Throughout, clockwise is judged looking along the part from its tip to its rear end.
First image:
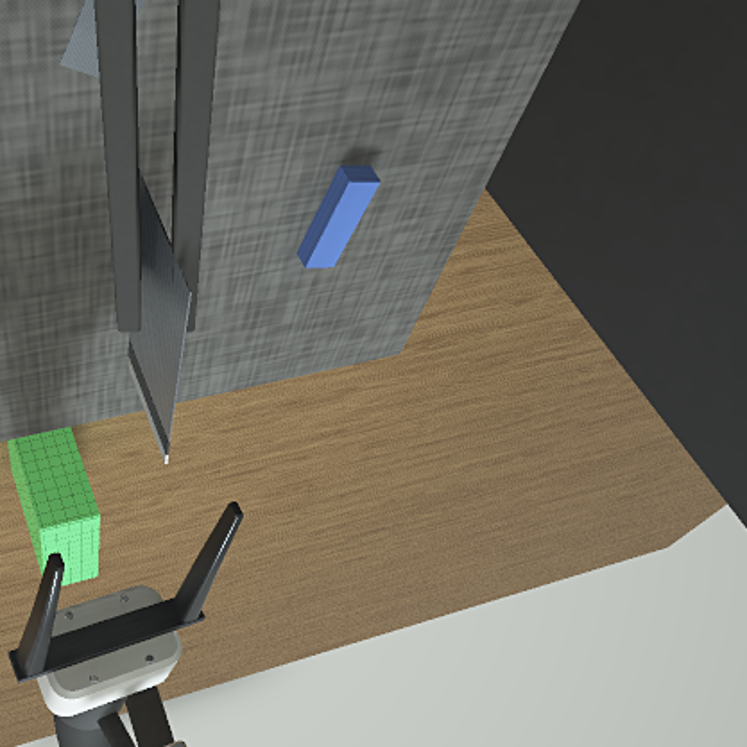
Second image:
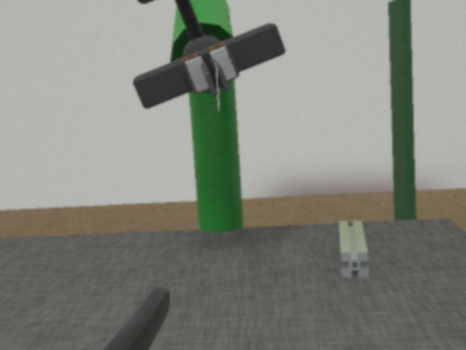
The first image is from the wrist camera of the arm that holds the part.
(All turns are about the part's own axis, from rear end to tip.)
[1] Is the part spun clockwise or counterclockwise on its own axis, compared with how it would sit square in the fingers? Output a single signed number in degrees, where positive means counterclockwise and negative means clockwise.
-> -19
